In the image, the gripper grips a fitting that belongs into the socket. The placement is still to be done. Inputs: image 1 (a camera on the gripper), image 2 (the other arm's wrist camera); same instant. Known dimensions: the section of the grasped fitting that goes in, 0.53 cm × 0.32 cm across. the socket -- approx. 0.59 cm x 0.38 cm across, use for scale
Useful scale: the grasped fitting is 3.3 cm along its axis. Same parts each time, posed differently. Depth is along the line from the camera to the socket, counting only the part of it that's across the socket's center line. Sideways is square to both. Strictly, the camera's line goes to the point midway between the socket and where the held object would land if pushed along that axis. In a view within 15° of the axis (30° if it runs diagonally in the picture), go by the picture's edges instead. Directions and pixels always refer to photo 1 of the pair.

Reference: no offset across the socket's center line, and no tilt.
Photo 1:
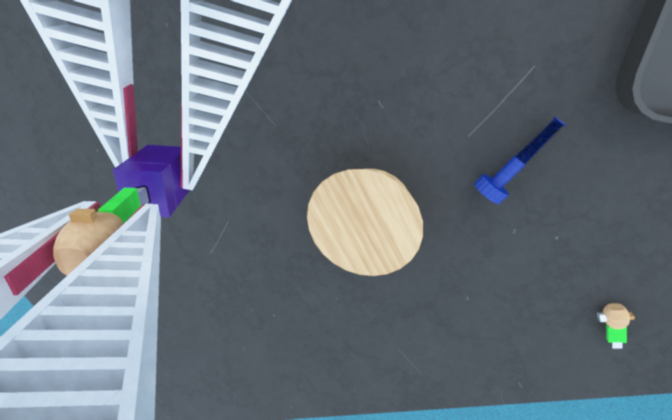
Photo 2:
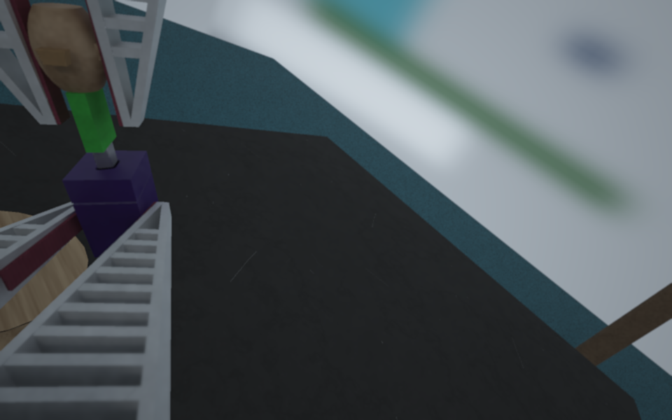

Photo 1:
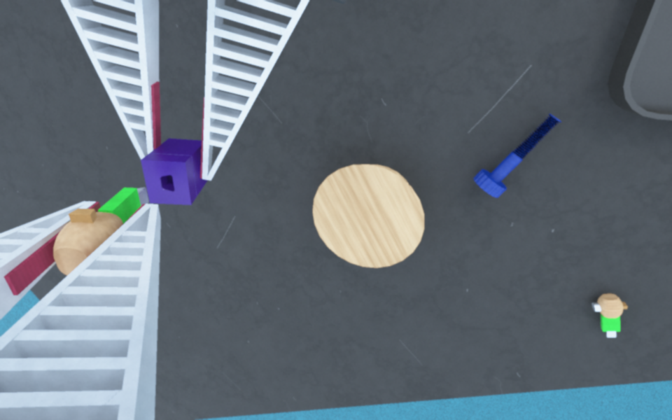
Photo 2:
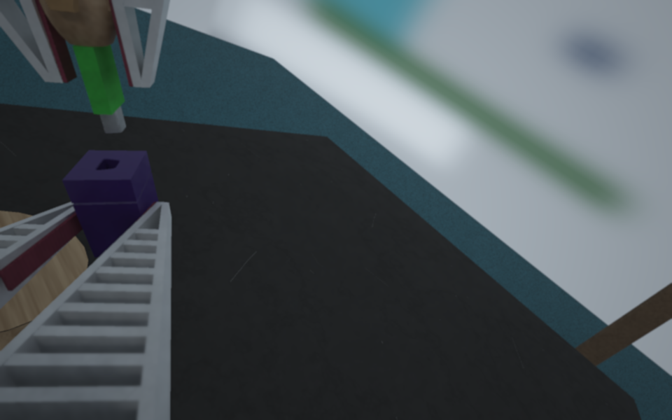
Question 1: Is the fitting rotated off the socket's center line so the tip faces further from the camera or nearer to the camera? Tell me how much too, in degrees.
0°
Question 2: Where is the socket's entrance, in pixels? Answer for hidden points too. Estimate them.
(167, 183)
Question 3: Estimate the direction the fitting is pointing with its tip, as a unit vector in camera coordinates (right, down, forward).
[-0.08, -0.49, 0.87]
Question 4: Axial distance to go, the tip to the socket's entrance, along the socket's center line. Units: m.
0.0091 m

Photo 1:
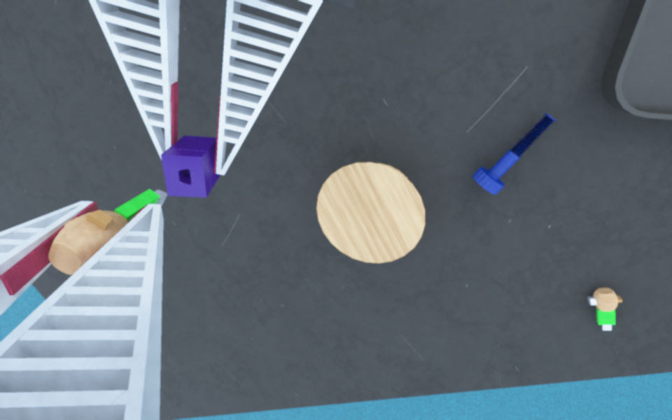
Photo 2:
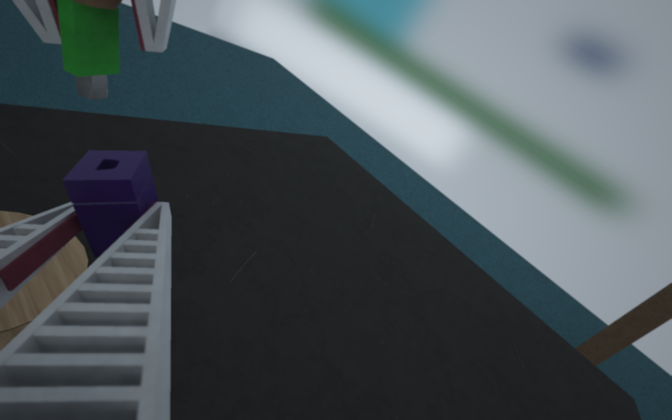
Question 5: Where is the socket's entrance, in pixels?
(184, 176)
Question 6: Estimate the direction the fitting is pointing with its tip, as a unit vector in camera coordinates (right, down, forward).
[0.14, -0.45, 0.88]
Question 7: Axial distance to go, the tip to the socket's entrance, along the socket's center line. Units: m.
0.0167 m

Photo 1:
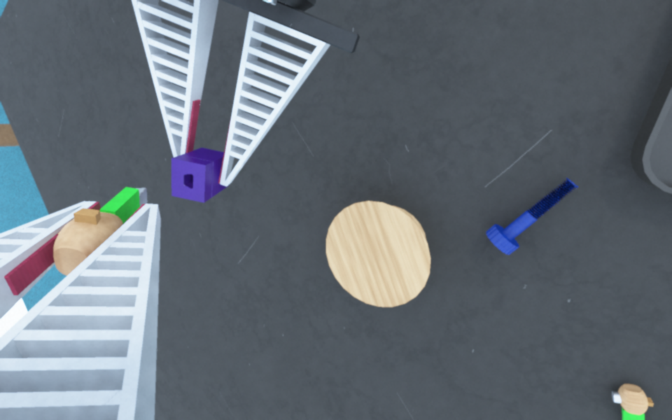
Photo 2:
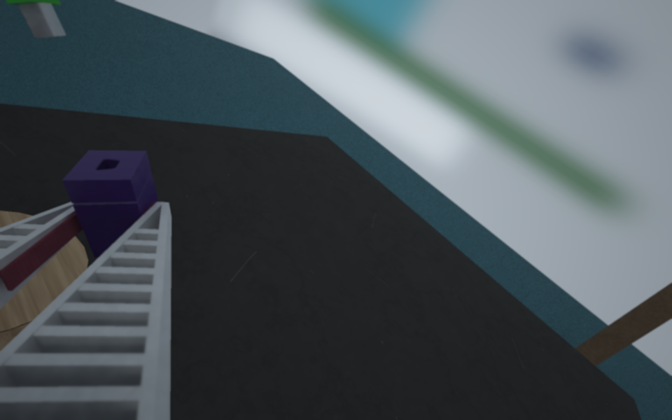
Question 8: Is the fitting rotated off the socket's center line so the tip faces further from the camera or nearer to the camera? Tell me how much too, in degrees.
further, 6°
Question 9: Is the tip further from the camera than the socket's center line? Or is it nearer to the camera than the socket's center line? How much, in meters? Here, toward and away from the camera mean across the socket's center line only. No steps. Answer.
nearer, 0.0030 m
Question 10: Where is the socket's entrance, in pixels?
(188, 180)
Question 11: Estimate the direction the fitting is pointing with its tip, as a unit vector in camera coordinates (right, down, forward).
[-0.08, -0.49, 0.87]
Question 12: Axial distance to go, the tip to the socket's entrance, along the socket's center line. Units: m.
0.0284 m
